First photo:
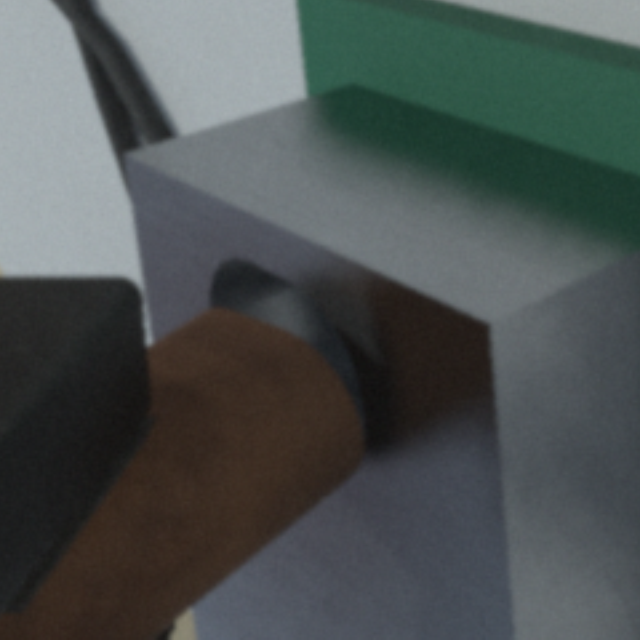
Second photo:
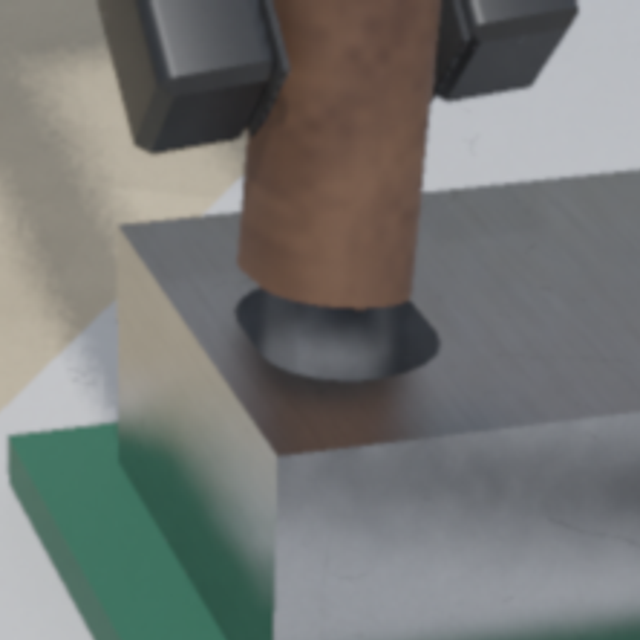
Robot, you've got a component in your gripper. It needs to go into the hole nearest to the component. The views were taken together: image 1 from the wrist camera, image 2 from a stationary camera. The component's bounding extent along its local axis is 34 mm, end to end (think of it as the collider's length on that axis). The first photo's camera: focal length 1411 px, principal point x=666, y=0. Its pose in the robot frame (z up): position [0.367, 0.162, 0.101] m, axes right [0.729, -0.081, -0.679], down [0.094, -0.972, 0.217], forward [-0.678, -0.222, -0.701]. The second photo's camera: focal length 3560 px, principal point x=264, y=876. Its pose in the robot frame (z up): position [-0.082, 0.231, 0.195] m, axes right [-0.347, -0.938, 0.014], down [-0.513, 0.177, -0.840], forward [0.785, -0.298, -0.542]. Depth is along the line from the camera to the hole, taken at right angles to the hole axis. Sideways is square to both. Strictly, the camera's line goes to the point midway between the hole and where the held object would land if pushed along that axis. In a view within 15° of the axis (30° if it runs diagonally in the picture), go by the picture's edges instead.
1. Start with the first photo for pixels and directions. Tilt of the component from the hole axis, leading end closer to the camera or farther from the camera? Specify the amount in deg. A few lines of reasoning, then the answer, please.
Leading end at x=274, y=393
10 mm back along its center line: x=188, y=455
If it were straight, that would be at x=177, y=439
The difference has a component of 2.5 px closer to the camera
At about 4.38 px/mm, that's 2.5 / 4.38 = 0.6 mm
Its back end leans asin(0.6 / 10) = 3° that way, so its leading end points farther from the camera
=> 3 degrees farther
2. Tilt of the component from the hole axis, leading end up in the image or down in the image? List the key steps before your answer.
Leading end at x=274, y=393
10 mm back along its center line: x=188, y=455
If it were straight, that would be at x=177, y=439
The difference has a component of 18.6 px down in the image
At about 11.23 px/mm, that's 18.6 / 11.23 = 1.7 mm
Its back end leans asin(1.7 / 10) = 10° that way, so its leading end points up in the image
=> Up
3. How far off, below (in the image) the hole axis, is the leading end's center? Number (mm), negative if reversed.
2.3
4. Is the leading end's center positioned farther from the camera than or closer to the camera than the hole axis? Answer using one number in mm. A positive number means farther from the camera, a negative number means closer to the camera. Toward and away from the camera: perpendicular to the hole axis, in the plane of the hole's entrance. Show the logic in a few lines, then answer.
The first photo: leading end at x=274, y=393, hole at x=281, y=363
The second photo: leading end at x=323, y=278, hole at x=336, y=326
Let g be the gap along the axis, d the offset away from the first photo's camera, and s the offset downward in the first photo
s ≈ 2.3 mm
In the first photo it looks 1.6 mm out along the axis: 0.9 g + 0.43 d = 1.6
In the second photo it looks -1.5 mm across the axis (right is positive): 0.77 d + 0.64 s = -1.5
Solving: g = 3.6 mm, d = -3.9 mm
=> -3.9
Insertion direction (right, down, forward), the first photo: [0.68, -0.22, 0.70]
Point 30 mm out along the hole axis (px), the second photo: x=344, y=57
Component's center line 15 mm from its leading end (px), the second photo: x=336, y=139
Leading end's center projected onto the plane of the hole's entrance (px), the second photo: x=323, y=310
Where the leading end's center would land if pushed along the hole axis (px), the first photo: x=307, y=378
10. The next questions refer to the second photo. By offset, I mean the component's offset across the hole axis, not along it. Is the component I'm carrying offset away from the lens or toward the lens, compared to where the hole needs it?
It's offset away from the lens.
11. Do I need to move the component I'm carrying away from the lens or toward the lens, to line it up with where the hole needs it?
I need to move it toward the lens.
